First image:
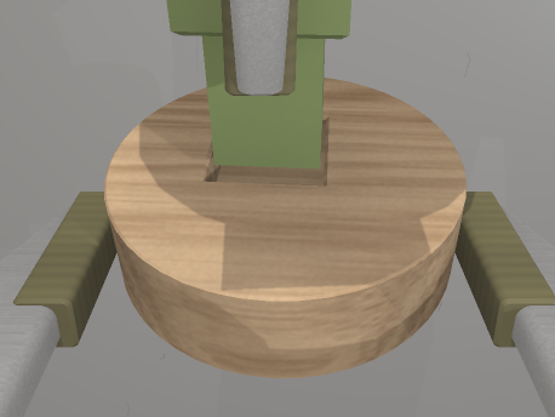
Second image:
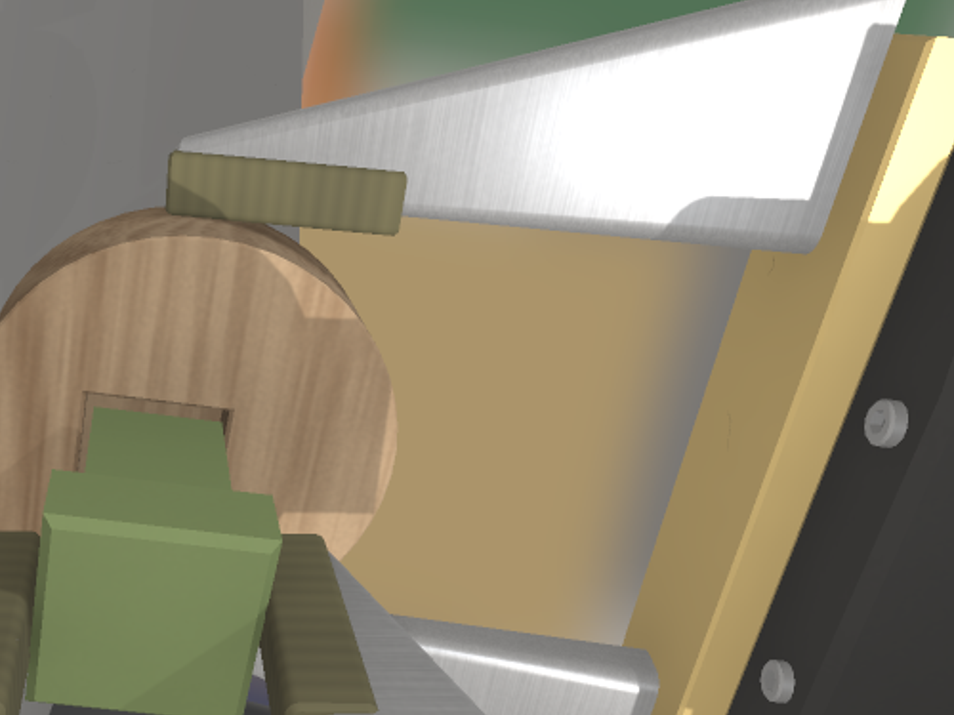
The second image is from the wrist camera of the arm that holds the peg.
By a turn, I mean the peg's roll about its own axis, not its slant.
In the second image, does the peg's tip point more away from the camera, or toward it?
away

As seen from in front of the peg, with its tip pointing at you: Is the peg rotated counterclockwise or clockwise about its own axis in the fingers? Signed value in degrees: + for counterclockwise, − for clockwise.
7
